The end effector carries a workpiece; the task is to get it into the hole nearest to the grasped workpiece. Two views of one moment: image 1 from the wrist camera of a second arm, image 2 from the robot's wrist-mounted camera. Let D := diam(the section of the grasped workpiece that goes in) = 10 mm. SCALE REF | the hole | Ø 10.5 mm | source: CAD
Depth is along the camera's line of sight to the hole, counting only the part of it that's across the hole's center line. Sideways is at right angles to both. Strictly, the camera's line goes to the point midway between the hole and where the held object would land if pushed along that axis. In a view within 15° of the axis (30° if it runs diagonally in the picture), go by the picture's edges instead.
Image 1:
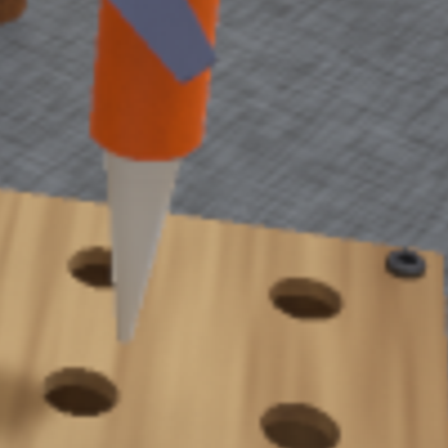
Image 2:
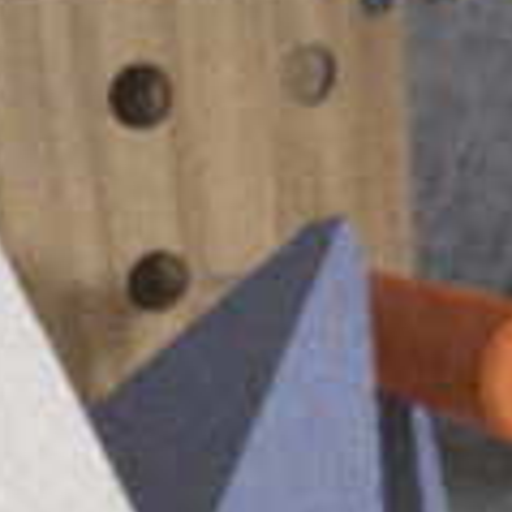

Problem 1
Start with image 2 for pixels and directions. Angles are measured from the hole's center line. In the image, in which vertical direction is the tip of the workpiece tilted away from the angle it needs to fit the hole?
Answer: Down
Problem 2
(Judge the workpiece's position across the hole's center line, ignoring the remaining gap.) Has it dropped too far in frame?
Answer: No
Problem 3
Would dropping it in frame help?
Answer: Yes
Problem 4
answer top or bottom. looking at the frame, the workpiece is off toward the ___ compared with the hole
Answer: top
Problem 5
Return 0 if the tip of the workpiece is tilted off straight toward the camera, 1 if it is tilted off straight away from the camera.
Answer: 1
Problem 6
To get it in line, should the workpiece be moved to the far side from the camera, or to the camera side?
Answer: To the camera side, 3 mm.
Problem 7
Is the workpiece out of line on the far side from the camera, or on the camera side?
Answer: On the far side from the camera, 3 mm.
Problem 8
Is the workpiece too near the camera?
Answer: No
